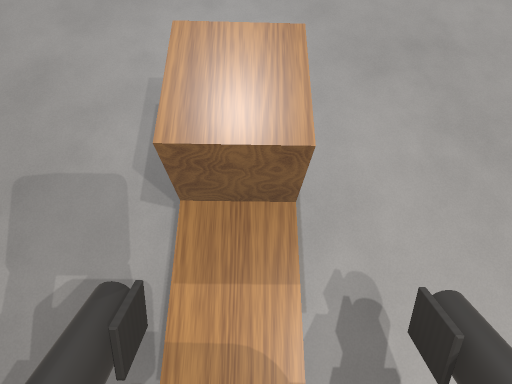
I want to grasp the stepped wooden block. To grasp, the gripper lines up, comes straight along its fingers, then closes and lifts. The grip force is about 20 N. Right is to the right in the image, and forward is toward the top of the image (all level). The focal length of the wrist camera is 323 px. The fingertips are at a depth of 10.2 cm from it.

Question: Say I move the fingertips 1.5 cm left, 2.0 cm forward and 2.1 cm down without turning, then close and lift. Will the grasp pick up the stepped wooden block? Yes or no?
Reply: Yes
